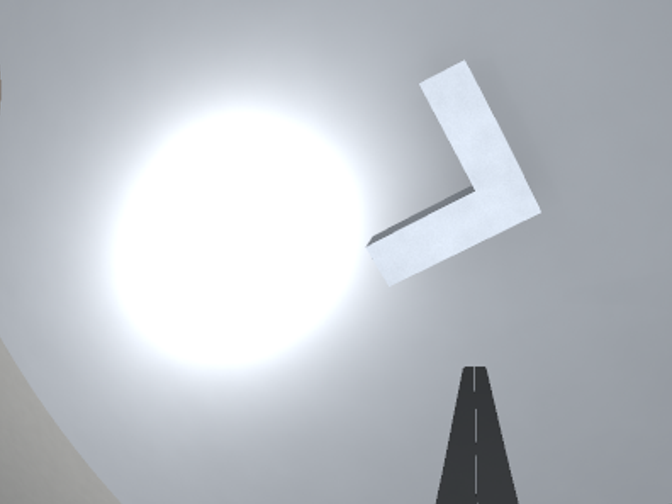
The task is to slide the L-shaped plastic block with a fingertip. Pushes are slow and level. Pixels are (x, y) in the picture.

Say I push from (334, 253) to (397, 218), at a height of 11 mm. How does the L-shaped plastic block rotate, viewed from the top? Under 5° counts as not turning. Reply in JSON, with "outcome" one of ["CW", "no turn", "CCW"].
{"outcome": "no turn"}
